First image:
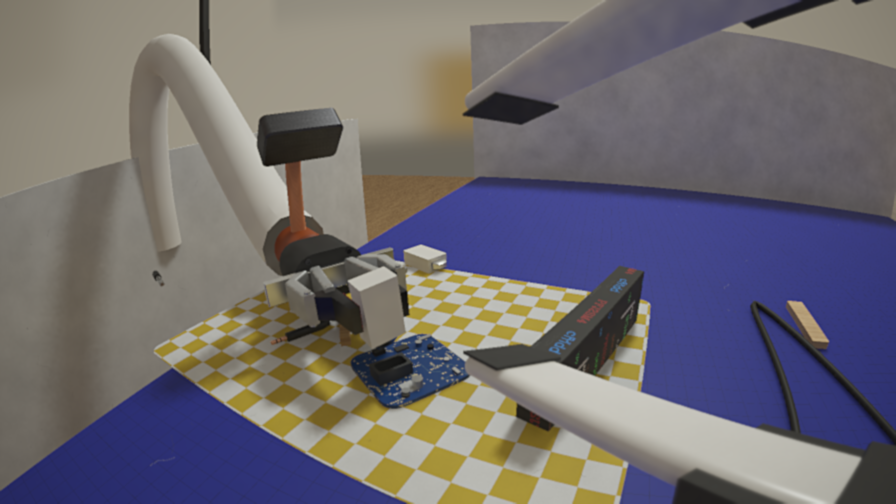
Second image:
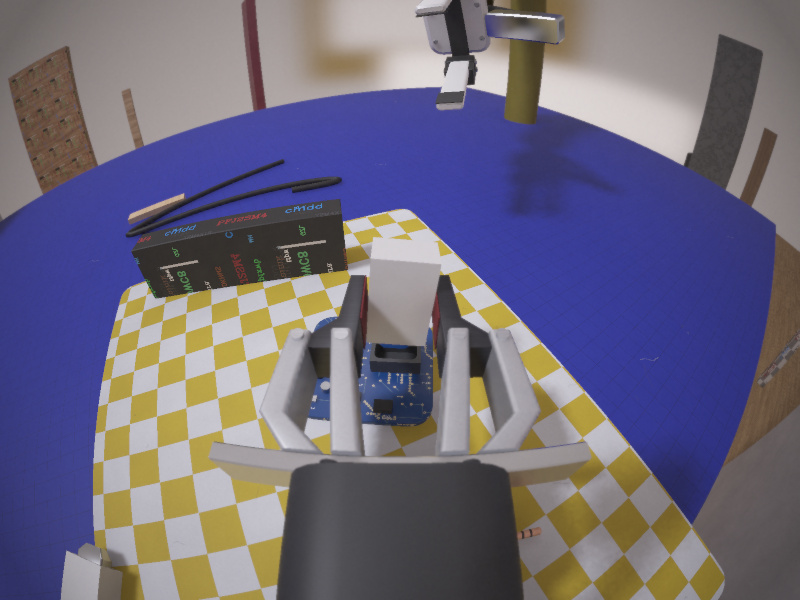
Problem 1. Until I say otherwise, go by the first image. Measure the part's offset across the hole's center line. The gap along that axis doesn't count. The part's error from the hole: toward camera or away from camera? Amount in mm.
Away from camera, 5.4 mm.
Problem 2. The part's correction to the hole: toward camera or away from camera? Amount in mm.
Toward camera, 5.4 mm.
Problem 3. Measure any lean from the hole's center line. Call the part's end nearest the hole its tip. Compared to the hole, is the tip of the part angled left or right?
Right.
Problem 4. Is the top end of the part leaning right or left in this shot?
Left.
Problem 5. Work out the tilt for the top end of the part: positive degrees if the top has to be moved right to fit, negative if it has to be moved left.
+3°
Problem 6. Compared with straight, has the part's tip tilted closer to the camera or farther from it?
Farther from the camera.
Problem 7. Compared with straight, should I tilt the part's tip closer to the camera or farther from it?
Closer to the camera.
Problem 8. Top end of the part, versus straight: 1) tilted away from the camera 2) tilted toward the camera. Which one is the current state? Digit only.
2
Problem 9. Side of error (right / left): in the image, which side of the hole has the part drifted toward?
Left
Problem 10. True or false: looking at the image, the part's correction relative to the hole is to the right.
True
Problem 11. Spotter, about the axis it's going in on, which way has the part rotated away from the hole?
Counterclockwise
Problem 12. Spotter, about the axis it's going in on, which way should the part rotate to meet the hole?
Clockwise
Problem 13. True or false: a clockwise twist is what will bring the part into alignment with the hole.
True
